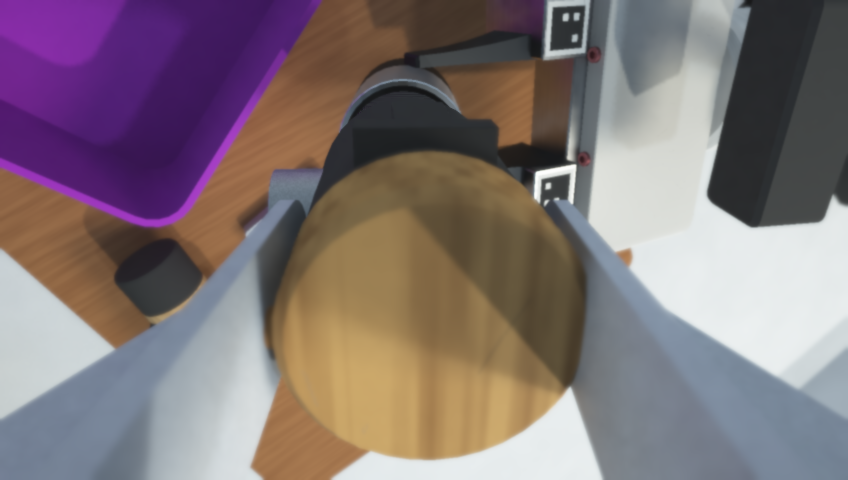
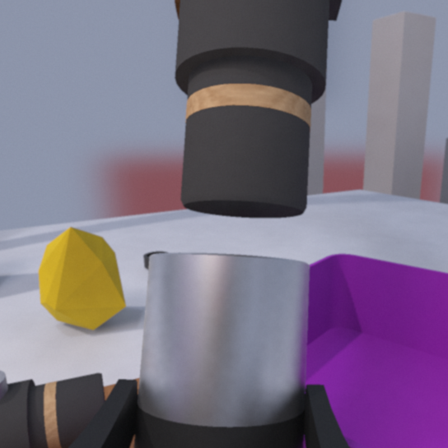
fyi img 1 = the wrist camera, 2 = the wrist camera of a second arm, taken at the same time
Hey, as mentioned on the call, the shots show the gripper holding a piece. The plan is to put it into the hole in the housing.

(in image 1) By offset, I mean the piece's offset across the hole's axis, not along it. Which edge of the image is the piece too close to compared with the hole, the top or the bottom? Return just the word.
top
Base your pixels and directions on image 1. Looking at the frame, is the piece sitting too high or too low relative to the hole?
Too high
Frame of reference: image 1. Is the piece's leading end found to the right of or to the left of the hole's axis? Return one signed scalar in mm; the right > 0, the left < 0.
0
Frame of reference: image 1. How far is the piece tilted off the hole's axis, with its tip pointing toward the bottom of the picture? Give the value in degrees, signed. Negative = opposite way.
0.2
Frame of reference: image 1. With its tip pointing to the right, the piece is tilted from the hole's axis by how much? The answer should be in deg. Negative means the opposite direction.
-3.0
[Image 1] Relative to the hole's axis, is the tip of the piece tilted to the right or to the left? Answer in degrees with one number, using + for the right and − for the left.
-3.0
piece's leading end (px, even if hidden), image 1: (403, 149)
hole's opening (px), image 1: (403, 146)
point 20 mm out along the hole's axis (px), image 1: (402, 168)
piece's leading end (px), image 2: (243, 210)
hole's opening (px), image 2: (230, 260)
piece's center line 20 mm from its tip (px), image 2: (248, 122)
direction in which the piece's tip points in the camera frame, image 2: [-0.05, 1.00, -0.08]
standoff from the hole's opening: 11 mm
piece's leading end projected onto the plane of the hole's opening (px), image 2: (240, 261)
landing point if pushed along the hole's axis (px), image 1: (404, 138)
